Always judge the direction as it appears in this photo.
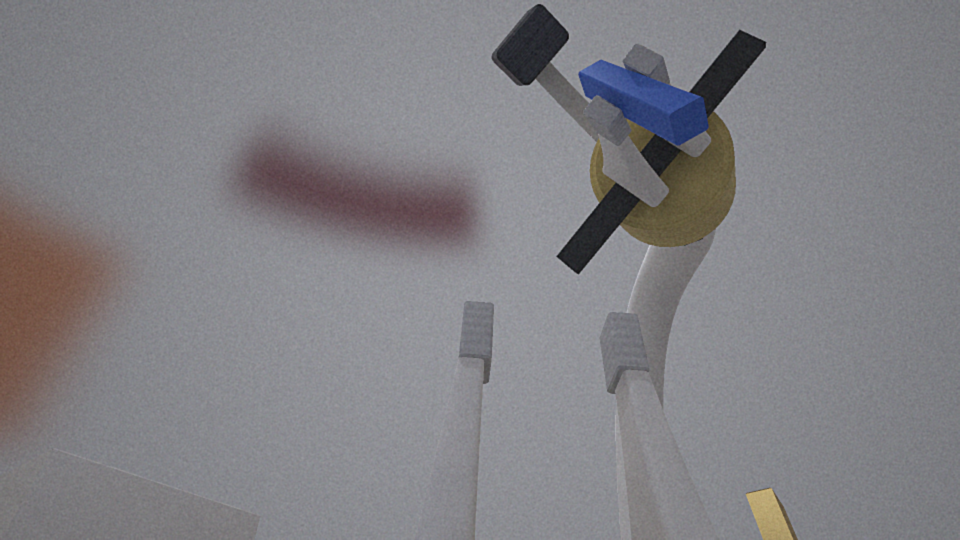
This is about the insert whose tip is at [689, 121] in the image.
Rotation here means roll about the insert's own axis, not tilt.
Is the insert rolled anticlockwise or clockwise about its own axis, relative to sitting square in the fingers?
Clockwise
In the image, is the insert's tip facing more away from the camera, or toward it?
Toward
